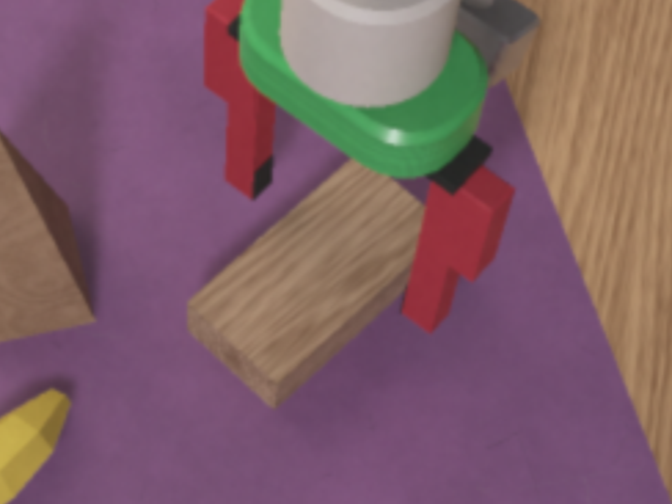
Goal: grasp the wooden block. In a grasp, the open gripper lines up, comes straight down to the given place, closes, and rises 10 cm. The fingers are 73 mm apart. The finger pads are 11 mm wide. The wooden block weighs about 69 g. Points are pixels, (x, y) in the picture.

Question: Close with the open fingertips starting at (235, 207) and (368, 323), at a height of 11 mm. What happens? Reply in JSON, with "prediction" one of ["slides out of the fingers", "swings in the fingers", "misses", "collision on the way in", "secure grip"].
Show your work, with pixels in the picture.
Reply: Way in: clear.
The fingers overlap it by 14 mm from their tips.
Width at the pads: 48 mm
Once gripped, the pads press on it head-on.
Weight: about 69 g
Center of mass: (317, 278), 1 mm horizontally from the middle of where it's gripped
The pads can hold that.
Answer: {"prediction": "secure grip"}
